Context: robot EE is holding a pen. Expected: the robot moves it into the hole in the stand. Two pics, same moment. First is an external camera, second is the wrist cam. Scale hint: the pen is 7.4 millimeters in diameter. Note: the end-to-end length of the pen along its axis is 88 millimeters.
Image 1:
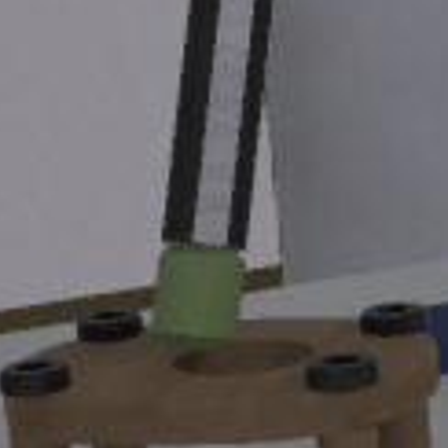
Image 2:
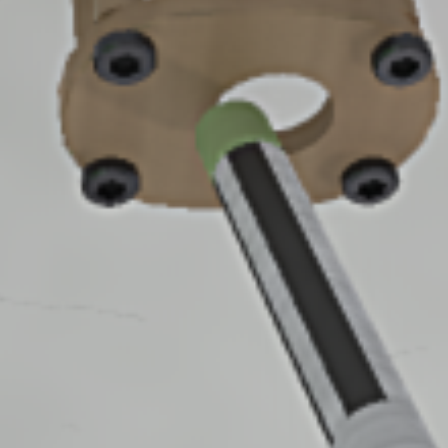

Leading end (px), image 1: (192, 348)
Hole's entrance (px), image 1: (243, 356)
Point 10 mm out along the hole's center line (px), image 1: (234, 242)
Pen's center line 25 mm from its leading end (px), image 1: (225, 61)
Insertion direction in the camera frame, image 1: [0.06, 0.99, 0.10]
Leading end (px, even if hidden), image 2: (229, 128)
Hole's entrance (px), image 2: (273, 117)
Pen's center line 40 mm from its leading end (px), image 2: (349, 378)
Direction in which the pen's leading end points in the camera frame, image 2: [-0.32, -0.46, 0.83]
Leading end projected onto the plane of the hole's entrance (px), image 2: (228, 120)
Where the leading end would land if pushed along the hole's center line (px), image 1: (193, 359)
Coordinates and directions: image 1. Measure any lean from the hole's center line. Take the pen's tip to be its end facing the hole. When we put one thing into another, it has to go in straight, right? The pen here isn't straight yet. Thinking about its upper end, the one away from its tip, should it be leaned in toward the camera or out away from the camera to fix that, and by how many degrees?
In toward the camera, 15 degrees.
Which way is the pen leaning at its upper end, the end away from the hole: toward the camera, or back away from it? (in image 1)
Back away from it
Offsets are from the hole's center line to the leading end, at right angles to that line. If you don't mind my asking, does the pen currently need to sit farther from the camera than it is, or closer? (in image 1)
closer
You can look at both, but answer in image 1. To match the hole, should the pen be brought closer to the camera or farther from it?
Closer
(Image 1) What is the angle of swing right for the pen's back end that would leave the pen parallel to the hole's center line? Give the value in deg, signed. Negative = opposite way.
-11
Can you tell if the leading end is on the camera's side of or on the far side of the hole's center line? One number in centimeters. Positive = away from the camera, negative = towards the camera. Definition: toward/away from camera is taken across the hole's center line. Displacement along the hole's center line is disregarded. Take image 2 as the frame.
-0.05
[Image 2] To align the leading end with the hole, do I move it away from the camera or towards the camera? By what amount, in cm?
Away, 0.05 cm
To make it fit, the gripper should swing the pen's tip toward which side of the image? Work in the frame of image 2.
Right
